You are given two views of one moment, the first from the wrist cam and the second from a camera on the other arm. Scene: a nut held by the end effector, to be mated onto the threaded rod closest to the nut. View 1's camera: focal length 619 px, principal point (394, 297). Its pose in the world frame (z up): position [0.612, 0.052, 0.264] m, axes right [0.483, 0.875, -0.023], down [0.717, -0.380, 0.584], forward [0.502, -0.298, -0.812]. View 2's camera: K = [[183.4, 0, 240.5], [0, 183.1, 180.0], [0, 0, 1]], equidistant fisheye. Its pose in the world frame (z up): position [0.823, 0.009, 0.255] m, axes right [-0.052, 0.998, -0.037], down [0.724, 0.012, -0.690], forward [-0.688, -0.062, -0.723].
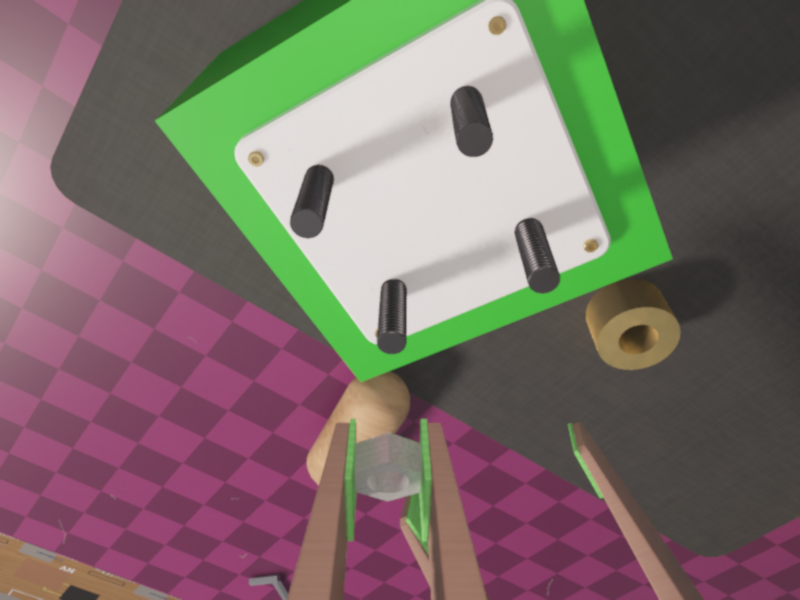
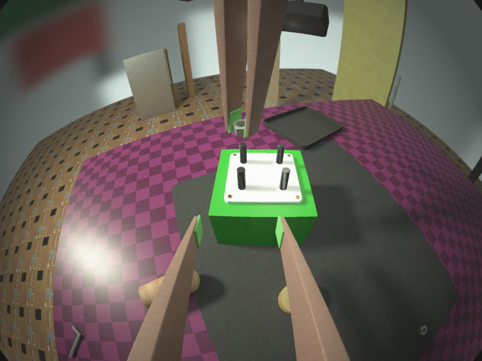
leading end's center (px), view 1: (388, 452)
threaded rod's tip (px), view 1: (391, 343)
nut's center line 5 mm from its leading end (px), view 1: (388, 474)
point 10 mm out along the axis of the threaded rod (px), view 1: (390, 370)
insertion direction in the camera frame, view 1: [0.02, -0.58, 0.81]
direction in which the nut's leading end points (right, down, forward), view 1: [0.00, -0.69, 0.72]
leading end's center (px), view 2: (242, 130)
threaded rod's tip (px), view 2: (240, 169)
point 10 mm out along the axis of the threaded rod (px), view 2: (240, 160)
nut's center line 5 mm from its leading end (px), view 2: (241, 125)
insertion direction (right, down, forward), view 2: [0.04, 0.69, 0.72]
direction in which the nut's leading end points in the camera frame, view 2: [0.09, 0.58, 0.81]
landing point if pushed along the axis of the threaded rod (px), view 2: (243, 166)
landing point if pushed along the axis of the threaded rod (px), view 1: (393, 332)

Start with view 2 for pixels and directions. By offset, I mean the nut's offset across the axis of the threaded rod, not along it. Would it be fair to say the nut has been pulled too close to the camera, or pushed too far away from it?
pushed

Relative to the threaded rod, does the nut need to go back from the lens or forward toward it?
Forward toward the lens, 3.0 mm.

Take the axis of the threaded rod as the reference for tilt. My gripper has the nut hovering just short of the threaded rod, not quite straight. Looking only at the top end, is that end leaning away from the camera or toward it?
Toward the camera.

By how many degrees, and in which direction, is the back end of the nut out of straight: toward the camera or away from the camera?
7.7°, toward the camera

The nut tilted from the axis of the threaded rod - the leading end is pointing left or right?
right

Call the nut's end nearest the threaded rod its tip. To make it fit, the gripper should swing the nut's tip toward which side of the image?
Left

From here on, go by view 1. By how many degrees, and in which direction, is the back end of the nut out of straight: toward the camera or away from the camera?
8.2°, away from the camera
